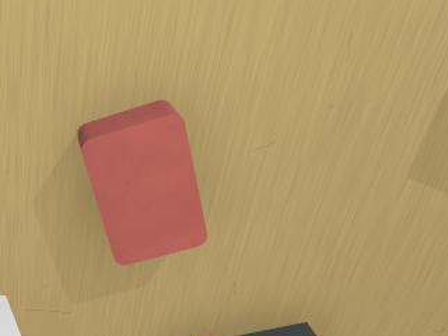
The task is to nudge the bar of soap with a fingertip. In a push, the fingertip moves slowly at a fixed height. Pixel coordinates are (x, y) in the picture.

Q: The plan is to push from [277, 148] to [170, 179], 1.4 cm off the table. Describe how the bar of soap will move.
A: It slides along with almost no turn.
